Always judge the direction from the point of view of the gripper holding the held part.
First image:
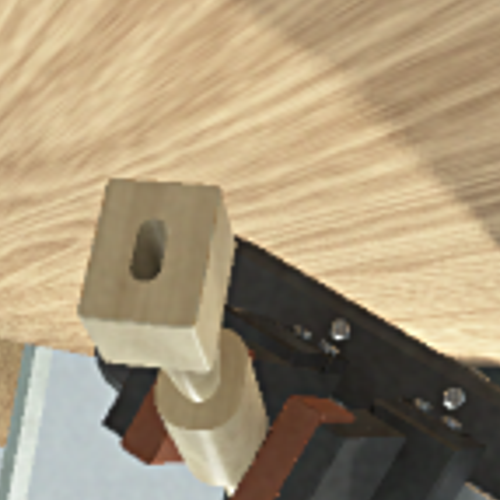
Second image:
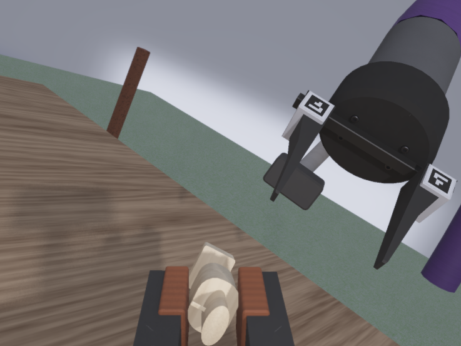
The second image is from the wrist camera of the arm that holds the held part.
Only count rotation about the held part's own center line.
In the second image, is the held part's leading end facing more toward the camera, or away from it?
Away
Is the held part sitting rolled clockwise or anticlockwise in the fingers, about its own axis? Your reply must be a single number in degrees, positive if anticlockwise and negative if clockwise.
-27
